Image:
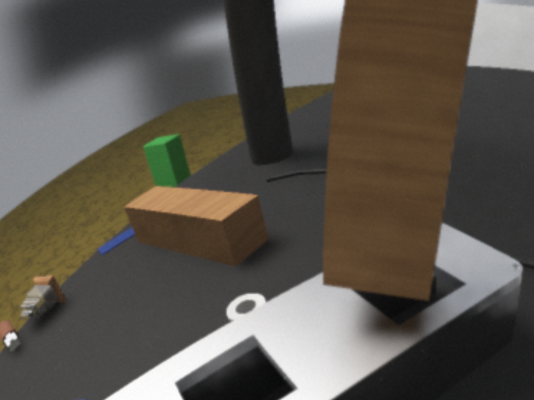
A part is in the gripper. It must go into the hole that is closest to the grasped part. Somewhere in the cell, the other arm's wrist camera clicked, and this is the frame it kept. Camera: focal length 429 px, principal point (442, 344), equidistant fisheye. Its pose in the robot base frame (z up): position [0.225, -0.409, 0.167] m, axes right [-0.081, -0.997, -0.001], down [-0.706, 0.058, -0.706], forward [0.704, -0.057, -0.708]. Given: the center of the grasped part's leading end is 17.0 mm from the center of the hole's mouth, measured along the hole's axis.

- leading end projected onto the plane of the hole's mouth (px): (387, 302)
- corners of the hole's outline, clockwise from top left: (343, 283), (409, 249), (467, 283), (398, 325)
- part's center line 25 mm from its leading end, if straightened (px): (379, 217)
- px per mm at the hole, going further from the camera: 1.3
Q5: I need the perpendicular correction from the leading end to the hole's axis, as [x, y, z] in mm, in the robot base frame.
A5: [13.3, -7.4, 0.0]
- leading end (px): (384, 270)
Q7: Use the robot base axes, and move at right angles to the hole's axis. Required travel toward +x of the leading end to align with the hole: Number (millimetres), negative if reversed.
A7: 13
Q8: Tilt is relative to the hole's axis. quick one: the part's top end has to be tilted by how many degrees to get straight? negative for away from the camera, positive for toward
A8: +10°
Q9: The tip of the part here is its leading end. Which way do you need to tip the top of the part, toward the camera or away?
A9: toward
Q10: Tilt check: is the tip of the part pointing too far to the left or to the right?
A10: left
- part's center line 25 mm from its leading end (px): (390, 212)
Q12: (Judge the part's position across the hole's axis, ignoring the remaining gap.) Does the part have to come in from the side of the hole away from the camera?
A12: No
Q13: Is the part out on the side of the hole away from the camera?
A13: No
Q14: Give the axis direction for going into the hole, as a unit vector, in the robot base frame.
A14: [0.00, 0.00, -1.00]
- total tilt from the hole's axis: 14°
